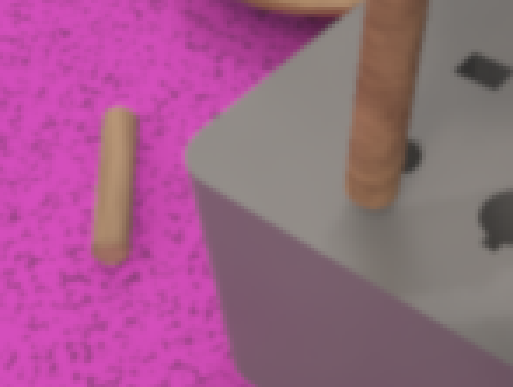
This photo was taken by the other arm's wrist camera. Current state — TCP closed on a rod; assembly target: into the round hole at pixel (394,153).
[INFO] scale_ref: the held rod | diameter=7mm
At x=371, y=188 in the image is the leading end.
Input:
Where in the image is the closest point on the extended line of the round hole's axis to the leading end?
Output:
x=393, y=136
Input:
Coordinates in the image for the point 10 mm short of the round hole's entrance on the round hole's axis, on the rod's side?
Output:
x=391, y=99
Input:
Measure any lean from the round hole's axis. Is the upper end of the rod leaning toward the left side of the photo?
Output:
No
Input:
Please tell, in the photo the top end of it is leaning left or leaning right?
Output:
right
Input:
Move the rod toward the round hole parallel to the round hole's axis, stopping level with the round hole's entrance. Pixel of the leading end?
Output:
x=373, y=206
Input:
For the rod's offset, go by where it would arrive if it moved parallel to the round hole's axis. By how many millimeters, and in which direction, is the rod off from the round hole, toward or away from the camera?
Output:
9.4 mm toward the camera
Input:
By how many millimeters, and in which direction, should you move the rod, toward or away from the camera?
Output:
9.4 mm away from the camera
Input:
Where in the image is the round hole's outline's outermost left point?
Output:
x=366, y=155
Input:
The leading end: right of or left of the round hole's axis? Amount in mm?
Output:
3.2 mm left
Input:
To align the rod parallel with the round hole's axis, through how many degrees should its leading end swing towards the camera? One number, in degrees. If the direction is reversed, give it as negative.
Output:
0
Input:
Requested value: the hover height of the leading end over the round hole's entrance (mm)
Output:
3.3
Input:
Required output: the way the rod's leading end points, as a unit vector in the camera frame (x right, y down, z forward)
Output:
[-0.10, 0.71, 0.70]
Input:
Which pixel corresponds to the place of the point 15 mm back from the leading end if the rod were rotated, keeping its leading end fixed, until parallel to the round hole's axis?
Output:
x=365, y=101
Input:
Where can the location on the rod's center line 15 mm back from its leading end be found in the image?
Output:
x=383, y=101
